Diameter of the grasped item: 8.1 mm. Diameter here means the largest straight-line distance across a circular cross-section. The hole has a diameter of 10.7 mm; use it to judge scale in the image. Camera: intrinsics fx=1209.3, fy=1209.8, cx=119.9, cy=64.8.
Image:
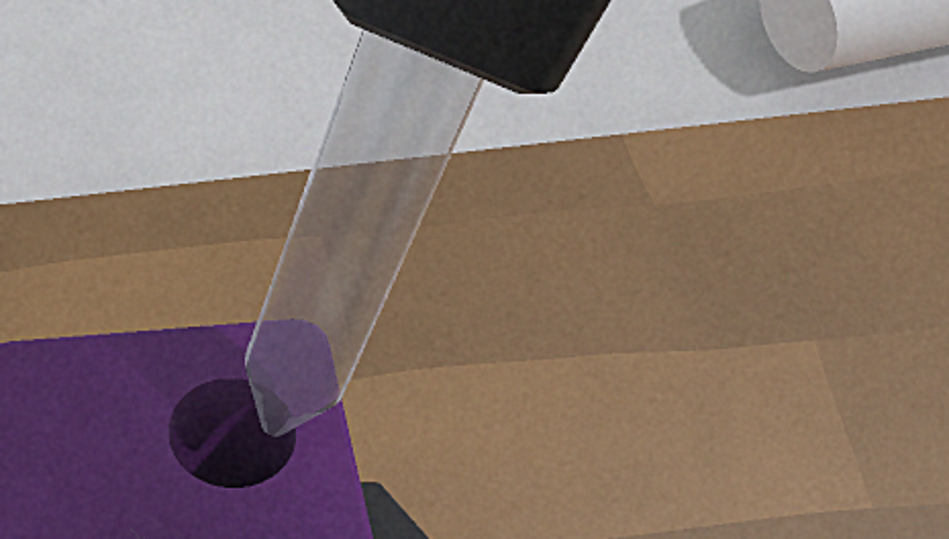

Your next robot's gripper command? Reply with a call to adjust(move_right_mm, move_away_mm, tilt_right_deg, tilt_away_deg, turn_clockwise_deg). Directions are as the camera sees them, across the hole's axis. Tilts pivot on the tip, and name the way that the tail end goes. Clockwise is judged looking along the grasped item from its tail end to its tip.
adjust(-3.4, 0.3, -13, -2, 0)
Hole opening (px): [231, 430]
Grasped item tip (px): [273, 425]
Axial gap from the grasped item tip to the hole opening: 0.13 cm
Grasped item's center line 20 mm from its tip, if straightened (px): [276, 261]
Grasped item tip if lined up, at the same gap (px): [231, 421]
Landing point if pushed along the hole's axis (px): [273, 435]
